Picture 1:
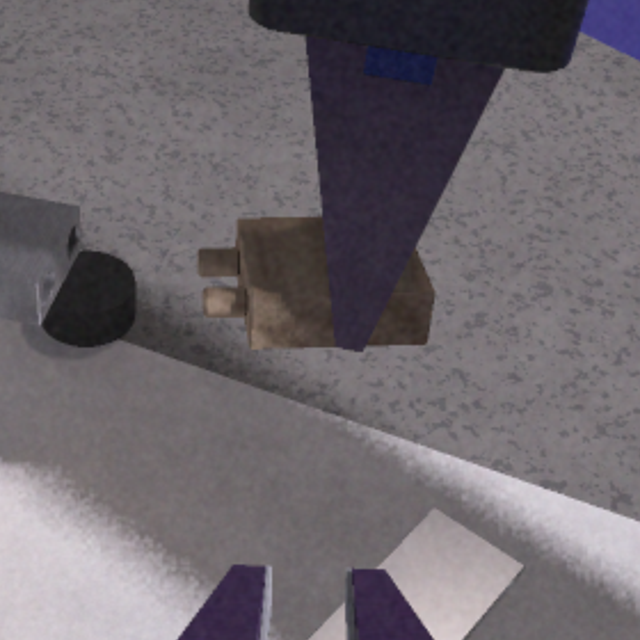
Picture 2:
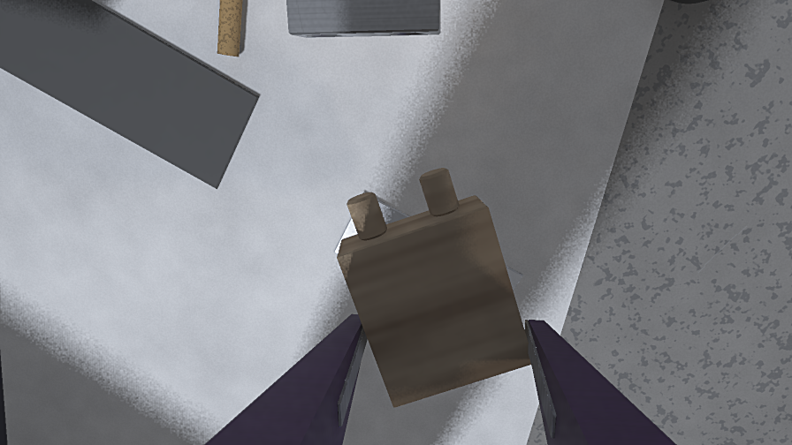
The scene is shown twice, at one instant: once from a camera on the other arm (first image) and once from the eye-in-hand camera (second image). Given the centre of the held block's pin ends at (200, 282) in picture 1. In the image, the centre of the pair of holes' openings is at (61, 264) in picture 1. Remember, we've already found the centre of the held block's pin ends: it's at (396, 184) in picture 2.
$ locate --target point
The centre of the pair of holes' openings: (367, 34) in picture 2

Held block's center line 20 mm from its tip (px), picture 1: (287, 280)
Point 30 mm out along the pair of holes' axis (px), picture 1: (188, 289)
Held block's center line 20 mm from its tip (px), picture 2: (423, 264)
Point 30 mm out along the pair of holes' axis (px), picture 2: (372, 179)
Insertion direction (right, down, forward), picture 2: [-0.02, -0.96, -0.29]
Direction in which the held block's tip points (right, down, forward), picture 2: [-0.31, -0.92, -0.23]
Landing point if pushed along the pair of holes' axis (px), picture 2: (393, 34)
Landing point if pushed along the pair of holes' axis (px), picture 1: (68, 257)
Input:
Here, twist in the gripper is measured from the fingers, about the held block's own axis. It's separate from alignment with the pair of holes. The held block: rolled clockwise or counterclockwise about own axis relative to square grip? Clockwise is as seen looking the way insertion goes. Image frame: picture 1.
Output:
Clockwise
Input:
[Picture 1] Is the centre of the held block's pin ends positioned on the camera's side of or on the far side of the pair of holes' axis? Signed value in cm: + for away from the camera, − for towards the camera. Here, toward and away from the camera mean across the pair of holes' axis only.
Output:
+0.51
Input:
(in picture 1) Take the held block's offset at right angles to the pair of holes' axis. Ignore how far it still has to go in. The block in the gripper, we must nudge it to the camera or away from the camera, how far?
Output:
To the camera, 5.1 mm.
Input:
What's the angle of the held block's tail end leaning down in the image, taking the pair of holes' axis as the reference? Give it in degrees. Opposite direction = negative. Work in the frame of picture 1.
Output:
-12.1
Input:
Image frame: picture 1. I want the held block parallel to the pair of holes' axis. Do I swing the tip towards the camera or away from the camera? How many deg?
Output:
12.9 degrees away
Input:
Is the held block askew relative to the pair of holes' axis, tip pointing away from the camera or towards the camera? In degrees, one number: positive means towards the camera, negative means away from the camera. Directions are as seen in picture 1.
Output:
+12.9
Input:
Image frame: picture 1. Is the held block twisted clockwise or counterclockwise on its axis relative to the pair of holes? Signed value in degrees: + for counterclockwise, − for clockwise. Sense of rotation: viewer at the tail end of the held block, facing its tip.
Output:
-8.4
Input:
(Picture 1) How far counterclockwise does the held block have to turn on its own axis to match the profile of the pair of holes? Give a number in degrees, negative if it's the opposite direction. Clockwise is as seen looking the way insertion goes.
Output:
+8.4
